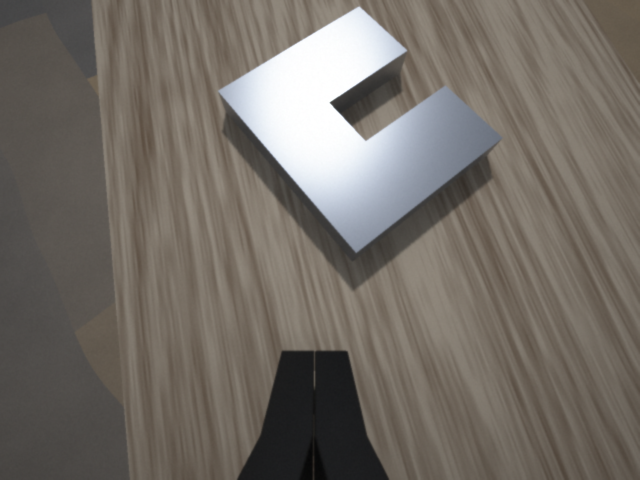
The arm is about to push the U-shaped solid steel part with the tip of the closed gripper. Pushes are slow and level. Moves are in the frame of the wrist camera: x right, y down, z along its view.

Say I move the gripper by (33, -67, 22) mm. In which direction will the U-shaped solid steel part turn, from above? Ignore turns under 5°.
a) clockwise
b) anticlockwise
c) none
b
